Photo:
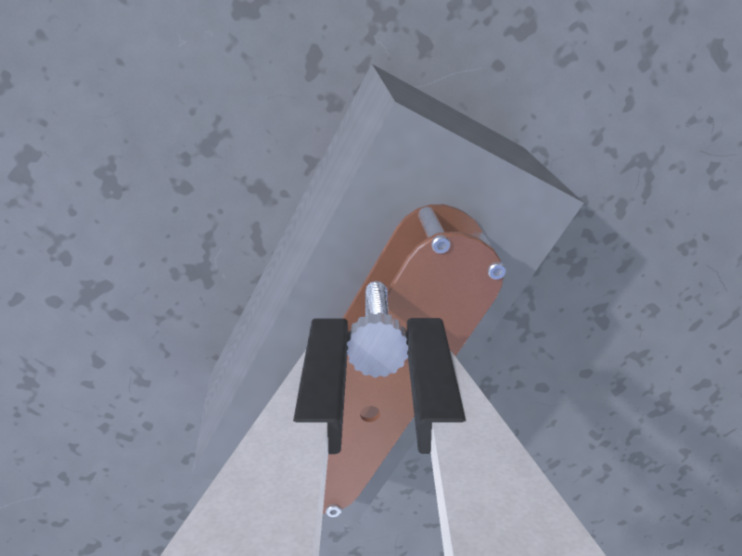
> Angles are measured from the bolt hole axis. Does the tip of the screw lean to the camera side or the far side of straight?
It leans to the far side, by 7°.
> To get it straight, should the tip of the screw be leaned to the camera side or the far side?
Lean it 7° to the camera side.
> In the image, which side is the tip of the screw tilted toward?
Right
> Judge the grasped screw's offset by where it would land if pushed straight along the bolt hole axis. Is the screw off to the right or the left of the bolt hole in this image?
The right
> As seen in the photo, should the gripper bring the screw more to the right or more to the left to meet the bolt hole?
It should bring it more to the left.
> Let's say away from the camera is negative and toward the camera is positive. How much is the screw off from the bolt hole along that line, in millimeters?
+44.1 mm
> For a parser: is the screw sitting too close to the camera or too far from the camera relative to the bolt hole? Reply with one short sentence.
It is too close to the camera.
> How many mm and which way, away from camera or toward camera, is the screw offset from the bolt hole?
44.1 mm toward the camera.
